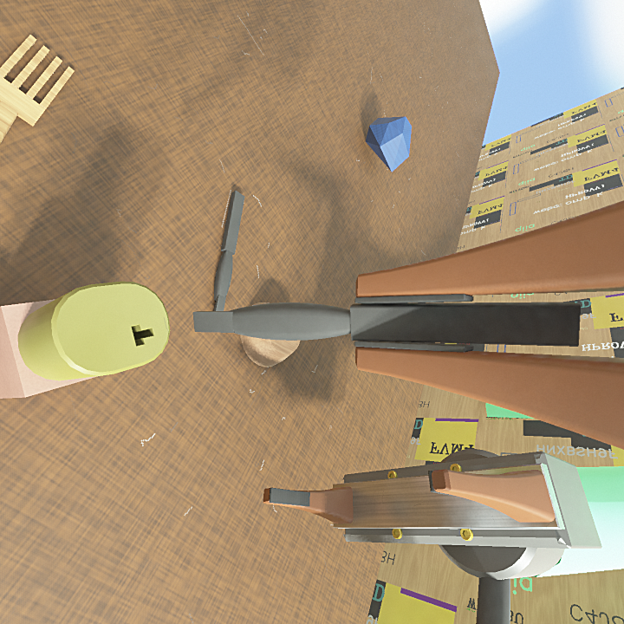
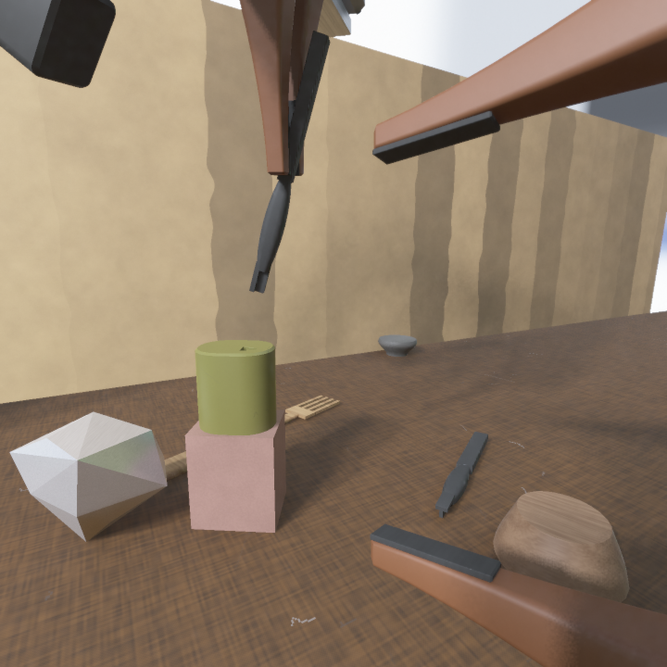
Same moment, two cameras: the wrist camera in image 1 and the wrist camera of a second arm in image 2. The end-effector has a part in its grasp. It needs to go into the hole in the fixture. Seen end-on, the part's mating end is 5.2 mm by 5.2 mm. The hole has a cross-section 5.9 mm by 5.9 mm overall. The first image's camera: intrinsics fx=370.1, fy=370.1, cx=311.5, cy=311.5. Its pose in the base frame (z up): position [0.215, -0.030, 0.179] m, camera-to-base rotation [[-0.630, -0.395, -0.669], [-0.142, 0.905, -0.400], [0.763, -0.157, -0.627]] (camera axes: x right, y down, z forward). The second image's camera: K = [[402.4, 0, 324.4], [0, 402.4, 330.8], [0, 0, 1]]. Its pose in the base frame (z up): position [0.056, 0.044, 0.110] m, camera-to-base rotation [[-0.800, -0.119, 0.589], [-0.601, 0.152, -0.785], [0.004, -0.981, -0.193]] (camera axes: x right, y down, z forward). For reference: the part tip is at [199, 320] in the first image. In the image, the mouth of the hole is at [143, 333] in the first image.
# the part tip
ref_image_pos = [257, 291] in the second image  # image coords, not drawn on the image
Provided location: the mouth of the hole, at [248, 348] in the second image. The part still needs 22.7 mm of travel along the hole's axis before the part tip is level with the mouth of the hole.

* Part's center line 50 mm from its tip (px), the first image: [393, 322]
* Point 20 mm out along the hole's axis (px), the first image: [180, 324]
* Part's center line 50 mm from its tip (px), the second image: [292, 153]
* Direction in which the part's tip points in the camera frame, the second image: [-0.30, 0.87, 0.40]
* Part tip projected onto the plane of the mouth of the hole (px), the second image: [258, 348]
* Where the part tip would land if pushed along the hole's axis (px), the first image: [156, 331]

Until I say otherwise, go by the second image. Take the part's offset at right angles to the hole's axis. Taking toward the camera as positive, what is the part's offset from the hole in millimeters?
1.0 mm

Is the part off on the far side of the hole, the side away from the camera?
No

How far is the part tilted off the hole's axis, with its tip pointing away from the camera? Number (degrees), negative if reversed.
16

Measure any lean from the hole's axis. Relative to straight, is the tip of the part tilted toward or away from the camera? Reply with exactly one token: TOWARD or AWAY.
AWAY

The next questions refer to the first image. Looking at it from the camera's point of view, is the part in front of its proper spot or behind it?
behind

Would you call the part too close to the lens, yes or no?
No
